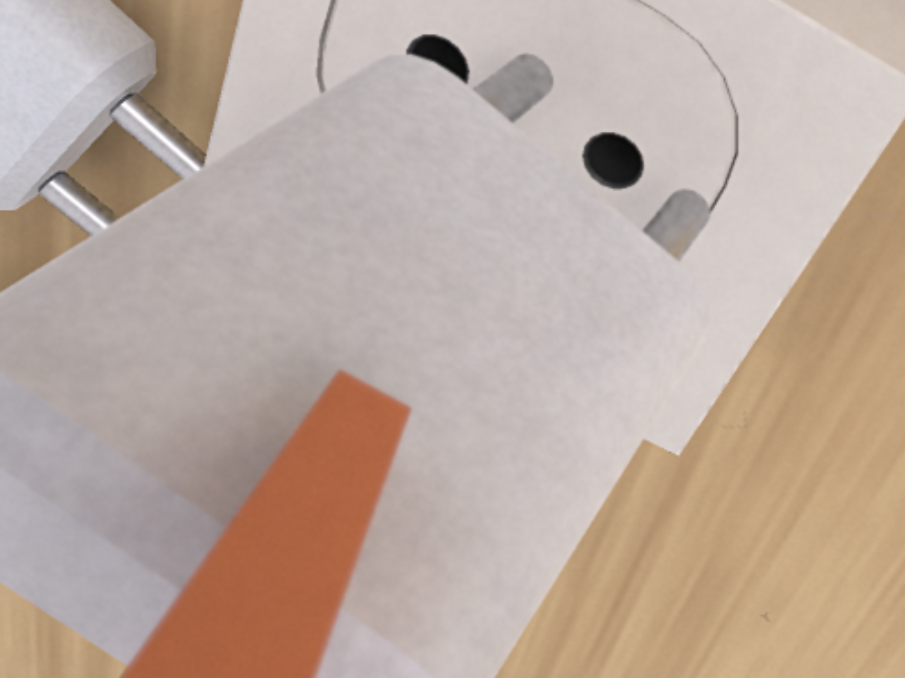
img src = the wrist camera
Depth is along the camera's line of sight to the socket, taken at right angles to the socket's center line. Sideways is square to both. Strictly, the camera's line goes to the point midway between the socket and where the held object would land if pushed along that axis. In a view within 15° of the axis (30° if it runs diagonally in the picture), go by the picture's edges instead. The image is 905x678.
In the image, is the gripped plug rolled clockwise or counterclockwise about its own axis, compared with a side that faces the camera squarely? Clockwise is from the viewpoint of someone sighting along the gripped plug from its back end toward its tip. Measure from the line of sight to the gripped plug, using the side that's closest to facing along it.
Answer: counterclockwise
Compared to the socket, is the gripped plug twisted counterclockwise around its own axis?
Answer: no
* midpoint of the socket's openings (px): [526, 114]
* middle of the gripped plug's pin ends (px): [613, 141]
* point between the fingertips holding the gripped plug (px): [275, 524]
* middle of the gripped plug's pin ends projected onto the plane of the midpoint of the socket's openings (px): [626, 121]
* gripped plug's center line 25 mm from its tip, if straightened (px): [529, 280]
